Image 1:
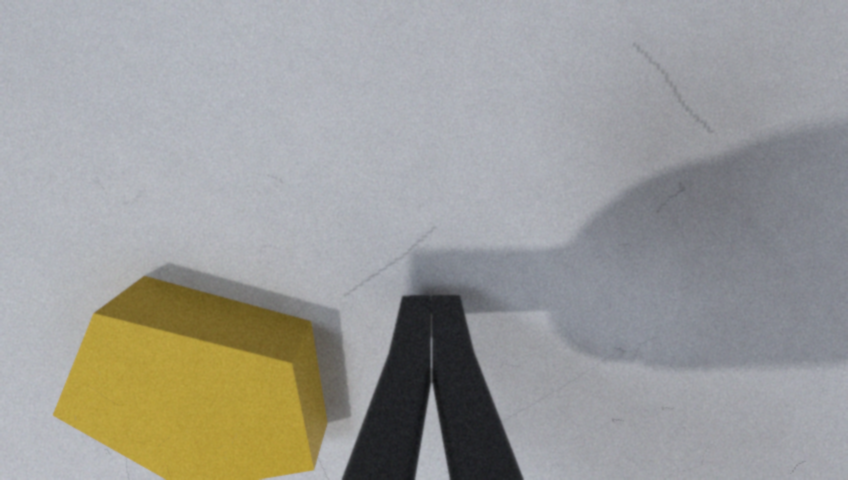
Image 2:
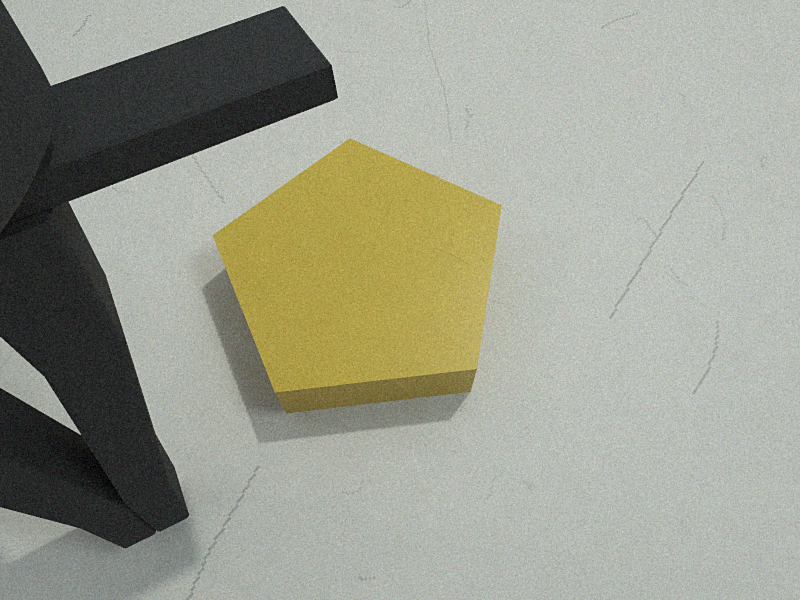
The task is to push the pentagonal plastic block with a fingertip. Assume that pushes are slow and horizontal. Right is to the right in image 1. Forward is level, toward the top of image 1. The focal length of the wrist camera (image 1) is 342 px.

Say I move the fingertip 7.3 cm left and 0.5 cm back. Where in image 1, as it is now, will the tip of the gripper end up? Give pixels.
(180, 325)

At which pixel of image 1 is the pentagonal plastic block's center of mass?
(207, 395)

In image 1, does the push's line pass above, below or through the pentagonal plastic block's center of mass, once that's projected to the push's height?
Above it

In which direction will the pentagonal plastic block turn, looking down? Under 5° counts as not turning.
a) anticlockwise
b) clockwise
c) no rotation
a
